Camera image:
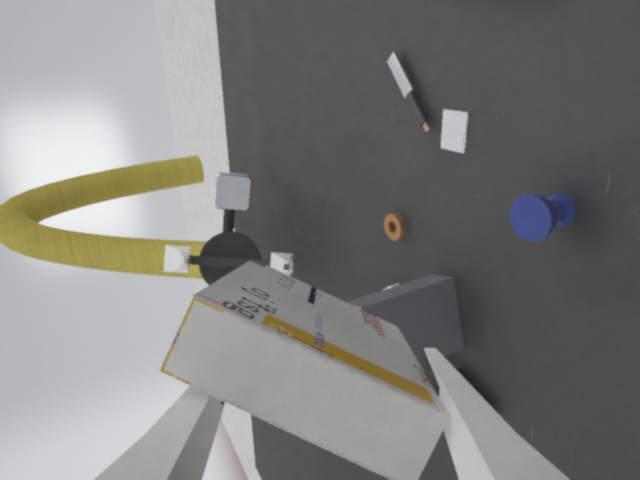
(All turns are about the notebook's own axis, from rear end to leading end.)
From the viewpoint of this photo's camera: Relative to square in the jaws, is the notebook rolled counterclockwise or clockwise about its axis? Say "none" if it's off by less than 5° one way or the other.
clockwise
